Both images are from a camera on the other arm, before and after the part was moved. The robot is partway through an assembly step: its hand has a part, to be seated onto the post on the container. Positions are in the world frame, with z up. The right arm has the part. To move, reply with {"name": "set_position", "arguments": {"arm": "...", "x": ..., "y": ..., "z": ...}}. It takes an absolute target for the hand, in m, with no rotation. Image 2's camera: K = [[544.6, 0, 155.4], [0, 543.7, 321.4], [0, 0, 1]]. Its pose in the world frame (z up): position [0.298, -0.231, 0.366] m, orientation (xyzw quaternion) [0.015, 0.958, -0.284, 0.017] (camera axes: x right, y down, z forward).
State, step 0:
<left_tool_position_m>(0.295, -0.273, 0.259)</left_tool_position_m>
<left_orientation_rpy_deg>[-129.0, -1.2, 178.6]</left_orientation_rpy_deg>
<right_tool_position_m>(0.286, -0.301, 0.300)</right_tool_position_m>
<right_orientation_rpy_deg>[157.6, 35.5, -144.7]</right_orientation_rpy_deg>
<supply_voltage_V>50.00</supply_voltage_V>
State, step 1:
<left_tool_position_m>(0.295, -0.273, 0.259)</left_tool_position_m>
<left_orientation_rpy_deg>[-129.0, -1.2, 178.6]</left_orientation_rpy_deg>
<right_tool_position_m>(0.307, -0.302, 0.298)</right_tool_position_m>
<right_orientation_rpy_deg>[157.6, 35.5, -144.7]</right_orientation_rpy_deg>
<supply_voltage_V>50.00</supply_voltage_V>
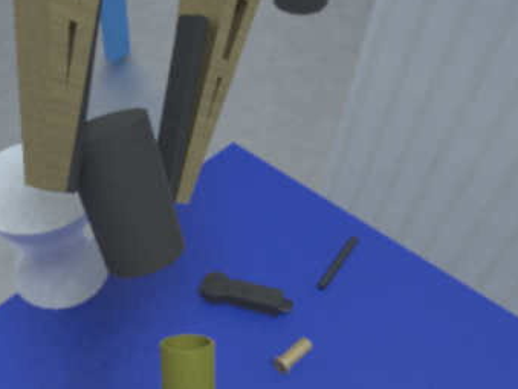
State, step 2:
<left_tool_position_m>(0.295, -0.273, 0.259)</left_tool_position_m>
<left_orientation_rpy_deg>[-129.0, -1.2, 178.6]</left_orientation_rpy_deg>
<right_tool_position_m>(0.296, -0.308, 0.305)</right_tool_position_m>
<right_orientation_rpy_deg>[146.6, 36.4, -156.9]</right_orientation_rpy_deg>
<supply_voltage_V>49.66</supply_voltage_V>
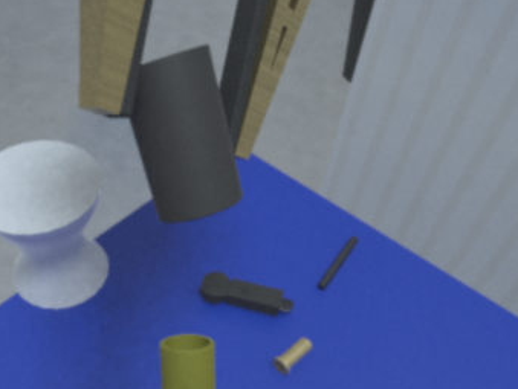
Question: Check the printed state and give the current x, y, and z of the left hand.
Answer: (0.295, -0.273, 0.259)
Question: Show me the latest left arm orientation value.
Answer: [-129.0, -1.2, 178.6]
